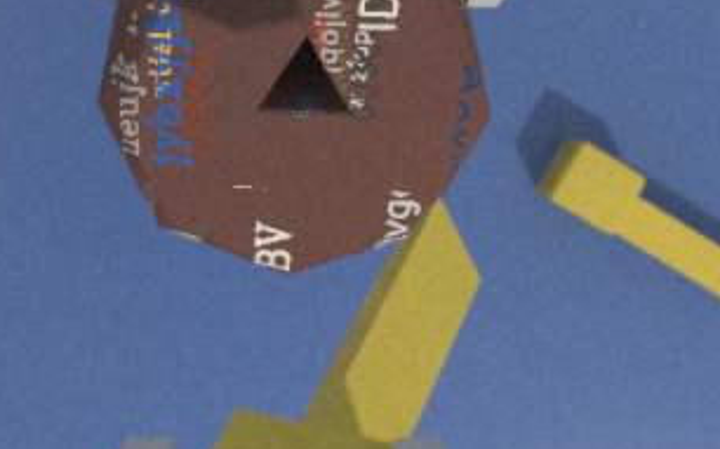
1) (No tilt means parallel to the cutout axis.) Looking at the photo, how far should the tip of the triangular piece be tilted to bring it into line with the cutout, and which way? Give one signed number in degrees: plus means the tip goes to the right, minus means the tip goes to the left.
-20°
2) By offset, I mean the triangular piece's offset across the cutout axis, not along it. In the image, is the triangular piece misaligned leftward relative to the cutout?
No
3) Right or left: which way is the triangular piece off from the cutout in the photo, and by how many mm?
Right, 12.6 mm
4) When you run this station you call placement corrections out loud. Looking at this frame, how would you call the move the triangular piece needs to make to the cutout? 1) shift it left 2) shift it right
1
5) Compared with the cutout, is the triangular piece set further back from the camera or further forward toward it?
Further back
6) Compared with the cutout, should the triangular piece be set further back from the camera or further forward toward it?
Further forward
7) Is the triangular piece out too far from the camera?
Yes
